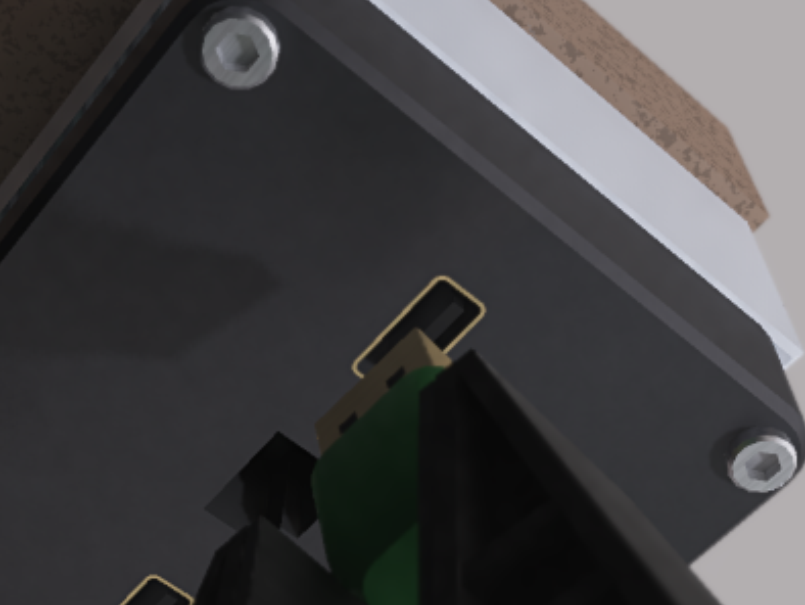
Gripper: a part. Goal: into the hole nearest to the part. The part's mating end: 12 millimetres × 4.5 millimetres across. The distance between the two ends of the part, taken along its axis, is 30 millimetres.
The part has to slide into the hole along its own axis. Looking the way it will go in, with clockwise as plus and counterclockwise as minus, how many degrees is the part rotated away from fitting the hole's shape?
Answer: +7°
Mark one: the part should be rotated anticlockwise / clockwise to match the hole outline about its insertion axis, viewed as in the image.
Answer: anticlockwise
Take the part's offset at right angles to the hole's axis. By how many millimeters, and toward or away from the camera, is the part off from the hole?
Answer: 4 mm toward the camera.
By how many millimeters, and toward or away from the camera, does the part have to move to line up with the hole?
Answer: 4 mm away from the camera.
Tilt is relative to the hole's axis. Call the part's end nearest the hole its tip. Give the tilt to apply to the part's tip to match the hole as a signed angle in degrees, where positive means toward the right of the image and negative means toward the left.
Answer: +8°
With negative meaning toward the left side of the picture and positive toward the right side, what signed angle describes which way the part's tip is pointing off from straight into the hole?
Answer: -8°
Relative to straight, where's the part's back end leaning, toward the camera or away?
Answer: It's leaning toward the camera.
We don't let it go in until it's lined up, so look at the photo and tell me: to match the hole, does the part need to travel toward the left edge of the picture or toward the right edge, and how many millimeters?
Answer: Toward the right edge, 3 mm
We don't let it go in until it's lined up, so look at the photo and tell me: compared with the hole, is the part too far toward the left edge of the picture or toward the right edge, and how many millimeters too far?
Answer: Toward the left edge, 3 mm
